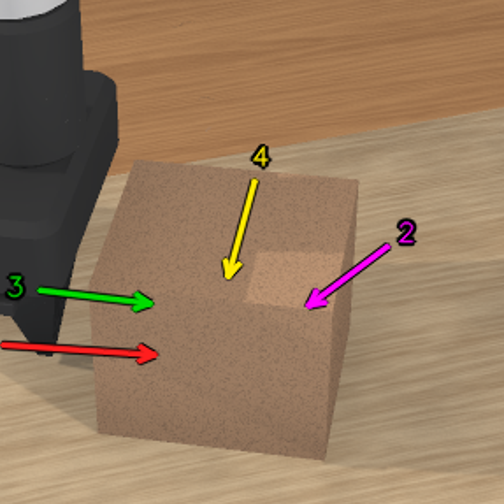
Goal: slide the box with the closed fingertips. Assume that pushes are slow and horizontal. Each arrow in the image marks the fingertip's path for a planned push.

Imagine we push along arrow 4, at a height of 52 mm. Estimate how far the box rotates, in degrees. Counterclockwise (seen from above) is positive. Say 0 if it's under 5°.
0
